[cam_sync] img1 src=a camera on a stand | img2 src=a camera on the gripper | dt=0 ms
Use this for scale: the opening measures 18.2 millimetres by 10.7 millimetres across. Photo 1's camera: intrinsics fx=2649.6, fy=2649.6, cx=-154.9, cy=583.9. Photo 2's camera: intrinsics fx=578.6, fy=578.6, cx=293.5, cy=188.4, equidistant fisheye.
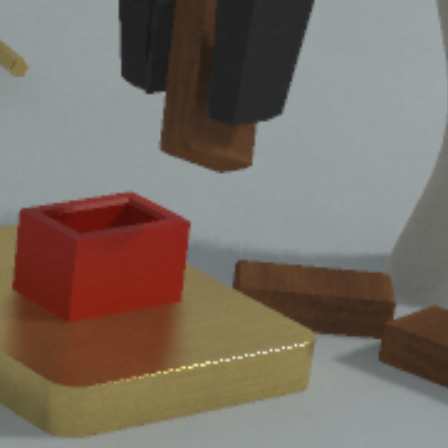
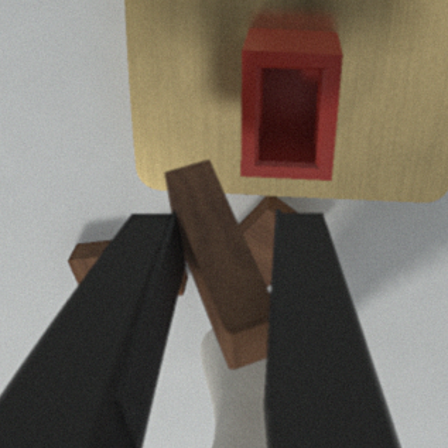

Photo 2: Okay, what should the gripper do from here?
Tilt the held workpiece's rear end 28° left and 18° closer to the camera, pivoting on its tip. Twist it 4° clockwise, as seen from its rear end. Shift the held workpiece 14.4 mm right and 10.2 mm closer to the camera. Then push it straight in.

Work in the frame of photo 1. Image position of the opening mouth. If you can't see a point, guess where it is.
[105, 215]

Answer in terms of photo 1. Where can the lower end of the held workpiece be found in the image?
[205, 161]

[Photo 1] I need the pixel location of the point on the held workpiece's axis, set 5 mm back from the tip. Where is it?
[208, 132]

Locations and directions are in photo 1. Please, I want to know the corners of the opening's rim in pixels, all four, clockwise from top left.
[45, 212], [128, 199], [165, 218], [81, 231]

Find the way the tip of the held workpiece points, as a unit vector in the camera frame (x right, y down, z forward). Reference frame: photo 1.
[-0.12, 0.99, -0.10]

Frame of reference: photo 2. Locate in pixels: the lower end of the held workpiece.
[189, 191]

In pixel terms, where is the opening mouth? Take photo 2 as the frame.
[289, 118]

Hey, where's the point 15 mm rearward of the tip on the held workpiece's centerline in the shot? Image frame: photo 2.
[219, 266]

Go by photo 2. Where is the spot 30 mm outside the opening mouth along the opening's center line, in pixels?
[285, 210]

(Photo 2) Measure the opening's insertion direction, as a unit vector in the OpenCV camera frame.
[0.01, -0.51, 0.86]

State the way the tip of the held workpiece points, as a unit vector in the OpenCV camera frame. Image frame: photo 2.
[-0.40, -0.74, 0.54]

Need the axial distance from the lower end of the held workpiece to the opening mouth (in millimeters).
13.8

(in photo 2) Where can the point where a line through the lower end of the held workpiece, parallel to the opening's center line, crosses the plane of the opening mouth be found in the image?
[201, 153]

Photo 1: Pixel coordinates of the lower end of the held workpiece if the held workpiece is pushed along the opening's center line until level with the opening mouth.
[196, 238]

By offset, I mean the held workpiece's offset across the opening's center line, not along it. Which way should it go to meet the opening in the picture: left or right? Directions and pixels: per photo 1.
Left

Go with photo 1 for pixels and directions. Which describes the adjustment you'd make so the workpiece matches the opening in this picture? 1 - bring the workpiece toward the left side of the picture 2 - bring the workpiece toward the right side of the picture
1
